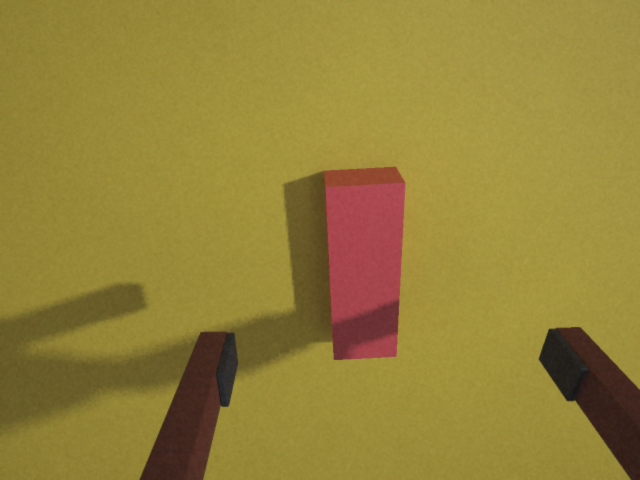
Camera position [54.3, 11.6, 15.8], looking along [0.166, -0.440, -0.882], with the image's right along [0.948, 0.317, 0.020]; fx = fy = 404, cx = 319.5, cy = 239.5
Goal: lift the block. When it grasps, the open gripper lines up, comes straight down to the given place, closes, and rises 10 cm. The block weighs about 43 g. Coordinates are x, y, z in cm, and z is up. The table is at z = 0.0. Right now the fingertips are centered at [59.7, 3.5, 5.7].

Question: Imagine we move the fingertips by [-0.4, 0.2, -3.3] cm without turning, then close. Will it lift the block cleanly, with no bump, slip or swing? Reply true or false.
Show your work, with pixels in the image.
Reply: Open fingertips: [240, 282] and [494, 279]
Their height above the table: 2.3 cm
Way in: clear.
Between the pads: nothing. They close 0.4 cm short of it.
Answer: false

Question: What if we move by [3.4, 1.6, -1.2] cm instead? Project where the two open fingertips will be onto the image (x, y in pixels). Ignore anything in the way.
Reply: [346, 313] and [630, 309]
